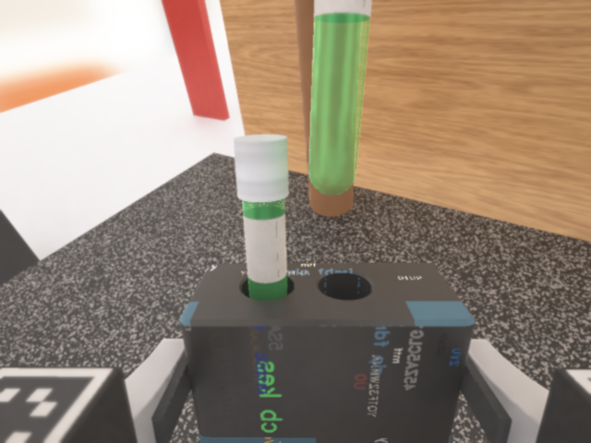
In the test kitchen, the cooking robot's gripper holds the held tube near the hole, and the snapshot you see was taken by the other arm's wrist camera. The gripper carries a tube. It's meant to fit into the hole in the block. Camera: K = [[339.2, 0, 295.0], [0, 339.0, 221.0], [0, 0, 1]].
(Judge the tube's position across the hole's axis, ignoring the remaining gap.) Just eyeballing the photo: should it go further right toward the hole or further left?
It should go further right.
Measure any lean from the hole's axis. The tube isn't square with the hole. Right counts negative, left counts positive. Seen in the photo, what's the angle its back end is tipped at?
-2°
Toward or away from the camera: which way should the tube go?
Away from the camera
